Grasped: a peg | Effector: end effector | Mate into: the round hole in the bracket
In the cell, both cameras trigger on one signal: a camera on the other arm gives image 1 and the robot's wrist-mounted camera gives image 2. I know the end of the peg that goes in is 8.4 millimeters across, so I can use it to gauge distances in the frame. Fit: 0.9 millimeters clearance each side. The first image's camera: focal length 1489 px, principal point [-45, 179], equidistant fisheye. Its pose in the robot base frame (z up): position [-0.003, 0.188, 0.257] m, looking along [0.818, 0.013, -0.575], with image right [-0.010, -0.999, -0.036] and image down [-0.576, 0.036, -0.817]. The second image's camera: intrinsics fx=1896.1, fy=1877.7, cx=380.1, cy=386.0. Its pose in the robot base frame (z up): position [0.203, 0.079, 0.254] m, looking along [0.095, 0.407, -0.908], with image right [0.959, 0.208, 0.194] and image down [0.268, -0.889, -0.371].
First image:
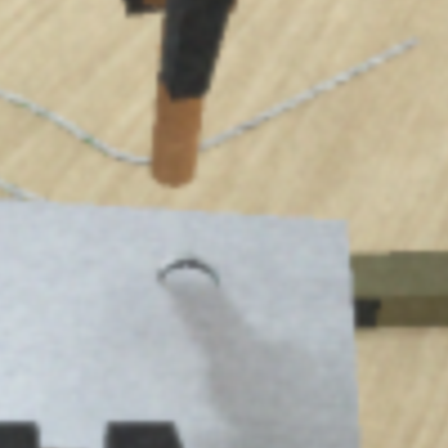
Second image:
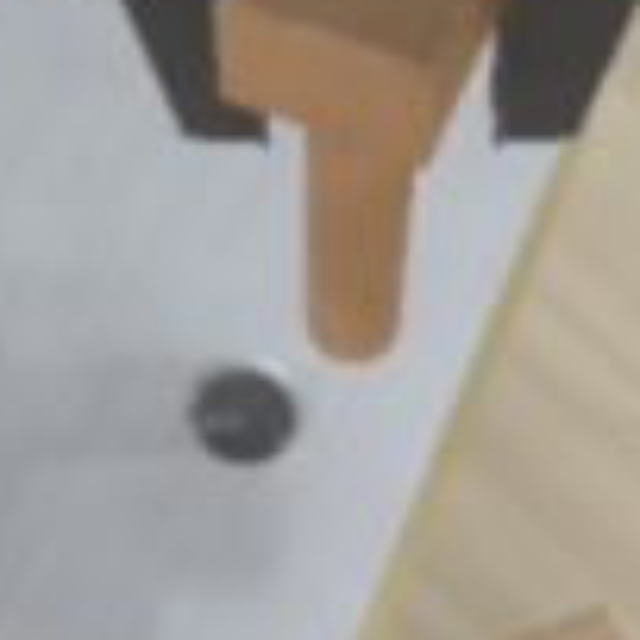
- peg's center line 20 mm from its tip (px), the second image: [357, 218]
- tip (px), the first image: [172, 174]
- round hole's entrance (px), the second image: [244, 410]
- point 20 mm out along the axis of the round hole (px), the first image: [194, 191]
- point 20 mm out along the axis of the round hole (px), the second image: [258, 321]
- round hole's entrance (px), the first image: [188, 274]
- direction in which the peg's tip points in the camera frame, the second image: [-0.03, 0.40, 0.92]
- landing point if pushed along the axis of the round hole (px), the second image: [331, 403]
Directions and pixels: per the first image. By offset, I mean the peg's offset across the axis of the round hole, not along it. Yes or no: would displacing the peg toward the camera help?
Yes
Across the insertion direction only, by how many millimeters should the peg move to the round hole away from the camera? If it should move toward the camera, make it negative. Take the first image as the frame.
-7.4 mm
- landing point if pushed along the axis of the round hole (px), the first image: [167, 246]
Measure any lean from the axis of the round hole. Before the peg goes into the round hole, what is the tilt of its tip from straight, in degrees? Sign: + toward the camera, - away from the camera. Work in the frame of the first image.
-5.0°
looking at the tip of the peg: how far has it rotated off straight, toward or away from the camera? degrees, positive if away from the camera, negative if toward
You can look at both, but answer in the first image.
+5.0°
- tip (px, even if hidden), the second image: [352, 326]
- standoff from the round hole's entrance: 17.5 mm
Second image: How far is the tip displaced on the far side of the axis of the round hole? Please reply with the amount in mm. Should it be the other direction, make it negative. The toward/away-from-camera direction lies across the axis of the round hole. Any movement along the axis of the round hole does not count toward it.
2.7
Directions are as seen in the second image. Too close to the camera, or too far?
Too far.
